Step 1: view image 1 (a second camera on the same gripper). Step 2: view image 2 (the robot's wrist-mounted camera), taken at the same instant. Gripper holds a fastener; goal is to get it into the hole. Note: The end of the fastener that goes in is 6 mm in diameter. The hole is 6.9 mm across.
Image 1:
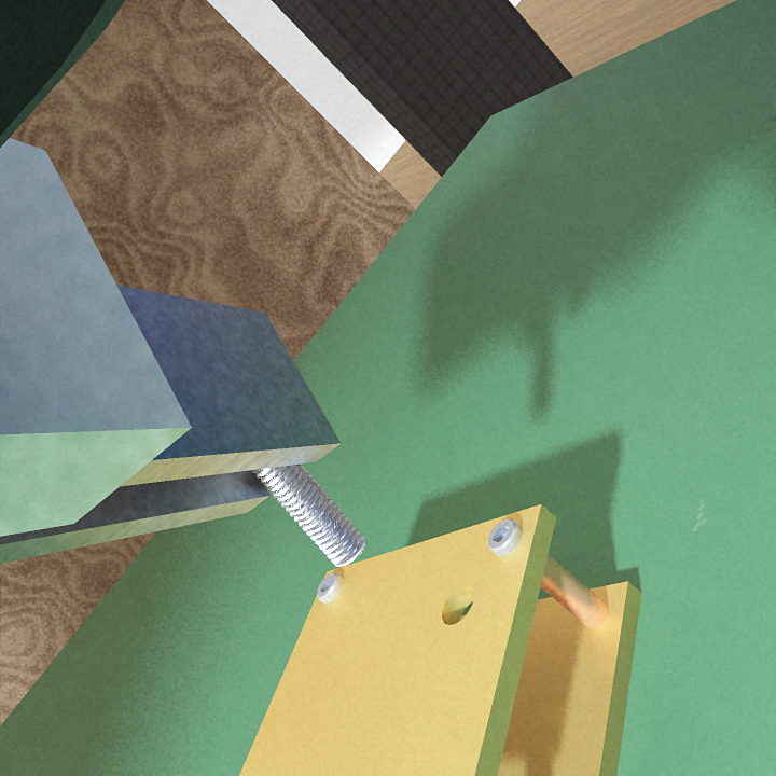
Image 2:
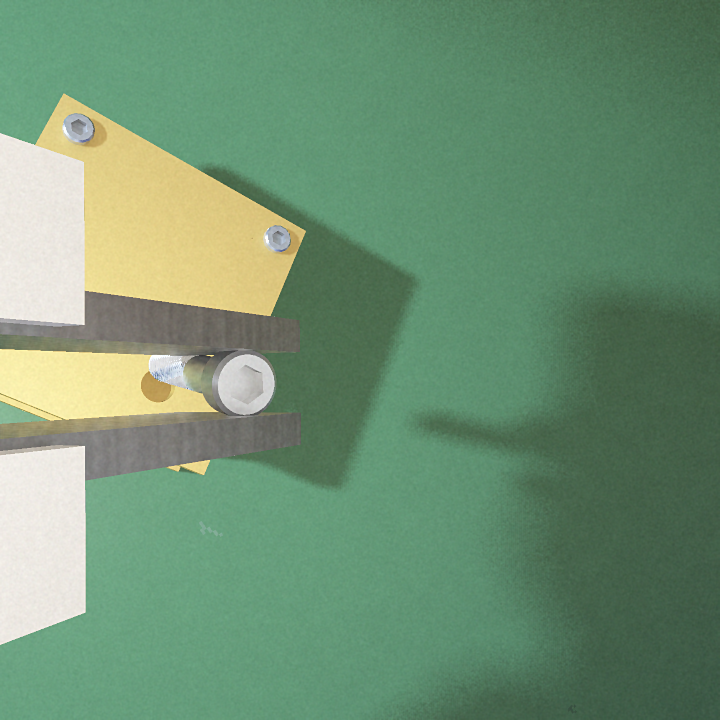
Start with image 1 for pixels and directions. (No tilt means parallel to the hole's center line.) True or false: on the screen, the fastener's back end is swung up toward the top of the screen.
True
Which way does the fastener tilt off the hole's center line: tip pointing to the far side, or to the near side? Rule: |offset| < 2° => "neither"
neither
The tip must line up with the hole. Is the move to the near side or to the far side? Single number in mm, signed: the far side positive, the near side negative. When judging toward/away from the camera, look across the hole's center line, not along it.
1.4
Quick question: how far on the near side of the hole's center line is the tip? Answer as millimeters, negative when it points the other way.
1.4
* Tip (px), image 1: x=350, y=552
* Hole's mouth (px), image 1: x=457, y=605
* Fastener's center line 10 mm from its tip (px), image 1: x=308, y=504
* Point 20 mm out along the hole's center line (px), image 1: x=366, y=534
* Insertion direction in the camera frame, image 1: [0.71, 0.62, 0.34]
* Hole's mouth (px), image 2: x=158, y=385
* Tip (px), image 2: x=164, y=364
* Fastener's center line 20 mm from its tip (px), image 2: x=203, y=374
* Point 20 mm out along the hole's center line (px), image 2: x=181, y=377
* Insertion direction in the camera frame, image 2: [-0.45, 0.10, 0.89]
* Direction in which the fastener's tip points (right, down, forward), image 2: [-0.52, -0.07, 0.85]
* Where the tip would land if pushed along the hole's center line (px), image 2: x=142, y=374
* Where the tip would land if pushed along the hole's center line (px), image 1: x=448, y=627
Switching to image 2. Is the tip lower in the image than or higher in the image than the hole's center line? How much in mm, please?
Higher, 2.0 mm
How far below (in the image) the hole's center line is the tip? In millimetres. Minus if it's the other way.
-2.0
